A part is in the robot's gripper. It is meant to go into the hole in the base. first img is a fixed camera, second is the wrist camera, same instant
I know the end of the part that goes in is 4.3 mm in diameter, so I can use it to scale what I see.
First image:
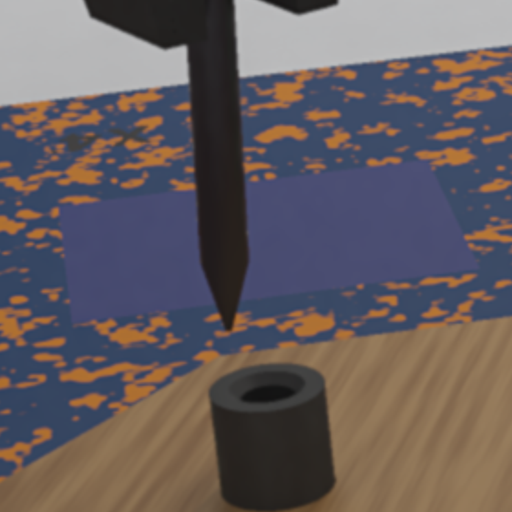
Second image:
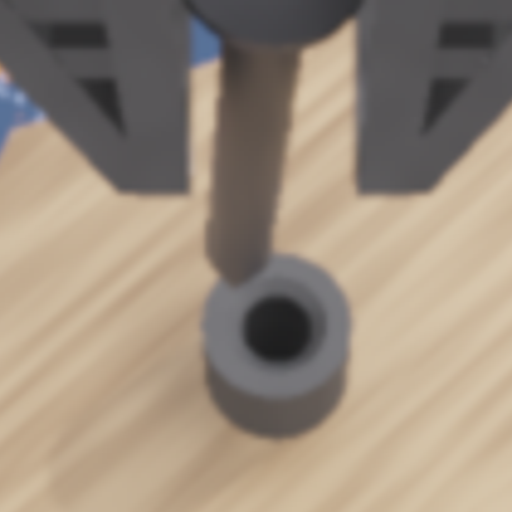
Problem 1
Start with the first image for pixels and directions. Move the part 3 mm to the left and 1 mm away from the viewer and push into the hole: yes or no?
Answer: No. That move goes the wrong way. Tilt the part's top 3.1° to the left, pivoting on its tip. Shift the part 3 mm to the right and 1 mm away from the viewer. Then slide it straight in.
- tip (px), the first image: [228, 330]
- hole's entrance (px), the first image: [266, 386]
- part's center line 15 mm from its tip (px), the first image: [219, 165]
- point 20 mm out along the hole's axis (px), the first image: [242, 173]
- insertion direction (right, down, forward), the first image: [0.05, 0.91, 0.41]
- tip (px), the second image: [233, 284]
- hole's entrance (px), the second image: [276, 324]
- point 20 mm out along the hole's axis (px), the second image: [276, 209]
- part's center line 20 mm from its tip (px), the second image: [248, 160]
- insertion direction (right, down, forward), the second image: [-0.02, 0.16, 0.99]
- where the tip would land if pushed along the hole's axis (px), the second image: [235, 317]
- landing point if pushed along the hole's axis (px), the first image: [236, 394]
